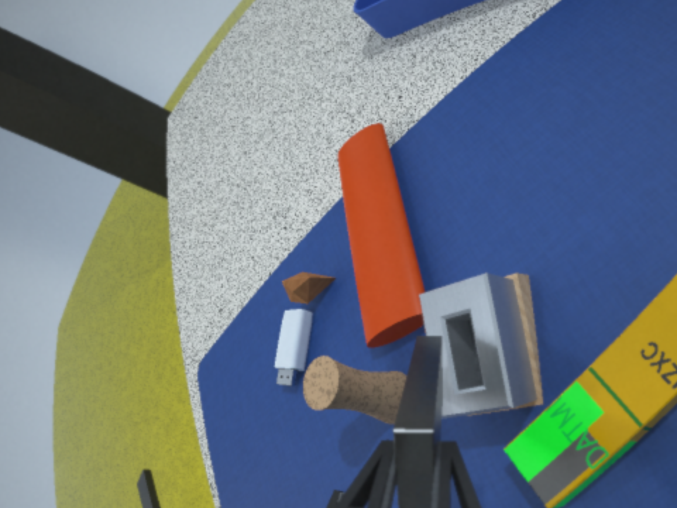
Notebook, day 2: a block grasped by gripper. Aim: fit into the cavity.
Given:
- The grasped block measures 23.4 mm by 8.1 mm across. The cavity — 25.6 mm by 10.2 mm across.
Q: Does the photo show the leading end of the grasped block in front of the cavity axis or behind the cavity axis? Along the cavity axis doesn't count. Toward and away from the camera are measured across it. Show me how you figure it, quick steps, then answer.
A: Tip at (430, 369), cavity at (462, 352)
Gap along the axis ≈ 11.2 mm
Pushed straight in, it lands at (448, 367)
Its miss has a component of 15.6 px away from the viewer
Scale that way ≈ 2.46 px/mm
Offset = 15.6 / 2.46 = 6.3 mm
=> Behind
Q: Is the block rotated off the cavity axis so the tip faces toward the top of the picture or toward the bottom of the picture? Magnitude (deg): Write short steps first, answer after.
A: Tip at (430, 369)
50 mm back along its center line: (419, 447)
If it were straight, that would be at (317, 381)
The difference has a component of 72.1 px toward the bottom of the picture
At about 4.15 px/mm, that's 72.1 / 4.15 = 17.4 mm
Its tail end leans asin(17.4 / 50) = 20° that way, so its tip points toward the top of the picture
=> 20 degrees up
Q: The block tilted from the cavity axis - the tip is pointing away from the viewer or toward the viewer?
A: Away
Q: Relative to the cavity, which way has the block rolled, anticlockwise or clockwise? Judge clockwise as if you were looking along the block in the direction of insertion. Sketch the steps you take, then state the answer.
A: Across its tip, its midline runs from (418, 369) to (442, 369)
Matched to the cavity, that would run from (418, 372) to (441, 365)
So it's rolled about 17° clockwise
=> Clockwise
